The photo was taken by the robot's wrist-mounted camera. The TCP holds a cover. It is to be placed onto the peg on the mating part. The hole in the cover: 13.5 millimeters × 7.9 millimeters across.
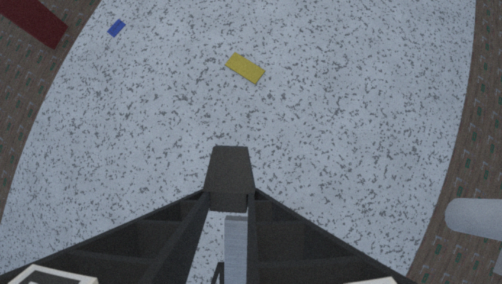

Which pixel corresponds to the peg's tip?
(237, 218)
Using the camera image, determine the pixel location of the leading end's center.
(229, 208)
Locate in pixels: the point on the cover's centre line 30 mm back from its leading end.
(230, 147)
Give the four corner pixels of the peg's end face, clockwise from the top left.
(226, 215), (251, 216), (250, 221), (224, 219)
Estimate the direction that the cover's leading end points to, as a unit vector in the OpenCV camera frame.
[-0.03, 0.99, 0.10]
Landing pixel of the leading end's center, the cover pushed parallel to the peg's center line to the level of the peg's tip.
(229, 218)
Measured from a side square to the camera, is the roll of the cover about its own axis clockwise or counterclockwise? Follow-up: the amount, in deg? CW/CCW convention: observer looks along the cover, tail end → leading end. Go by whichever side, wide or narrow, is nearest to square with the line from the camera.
clockwise, 8°
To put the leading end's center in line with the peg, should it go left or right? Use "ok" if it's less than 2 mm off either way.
right
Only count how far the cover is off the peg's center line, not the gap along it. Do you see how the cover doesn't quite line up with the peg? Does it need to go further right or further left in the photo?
It needs to go further right.
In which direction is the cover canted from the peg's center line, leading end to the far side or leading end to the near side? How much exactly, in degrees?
0°
